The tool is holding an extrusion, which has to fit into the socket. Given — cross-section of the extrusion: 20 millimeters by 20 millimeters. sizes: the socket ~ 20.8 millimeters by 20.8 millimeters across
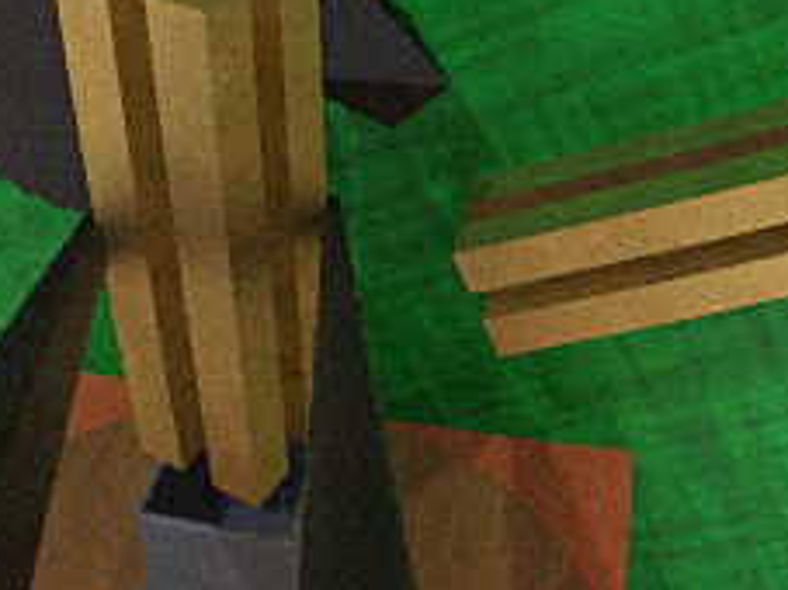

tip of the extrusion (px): (239, 431)
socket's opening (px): (232, 472)
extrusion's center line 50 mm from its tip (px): (205, 145)
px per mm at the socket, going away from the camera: 5.0
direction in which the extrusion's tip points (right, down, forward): [0.01, 0.81, 0.58]
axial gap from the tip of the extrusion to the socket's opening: 7.4 mm
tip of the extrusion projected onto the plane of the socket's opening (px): (242, 467)
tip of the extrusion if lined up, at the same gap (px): (229, 436)
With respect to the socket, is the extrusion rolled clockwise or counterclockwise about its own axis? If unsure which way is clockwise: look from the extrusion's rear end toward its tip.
clockwise
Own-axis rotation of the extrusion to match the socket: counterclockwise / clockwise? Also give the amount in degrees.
counterclockwise, 19°
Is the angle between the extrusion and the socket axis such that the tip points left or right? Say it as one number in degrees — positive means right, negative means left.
1
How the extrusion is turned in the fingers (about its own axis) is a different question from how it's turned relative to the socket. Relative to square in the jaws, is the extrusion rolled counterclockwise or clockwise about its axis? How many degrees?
clockwise, 30°
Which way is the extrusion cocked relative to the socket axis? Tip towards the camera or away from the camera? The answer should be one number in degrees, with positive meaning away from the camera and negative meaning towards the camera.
3
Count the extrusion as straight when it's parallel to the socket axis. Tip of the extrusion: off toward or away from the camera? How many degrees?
Away, 3°
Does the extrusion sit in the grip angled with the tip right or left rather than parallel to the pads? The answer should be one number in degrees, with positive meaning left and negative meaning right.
-2
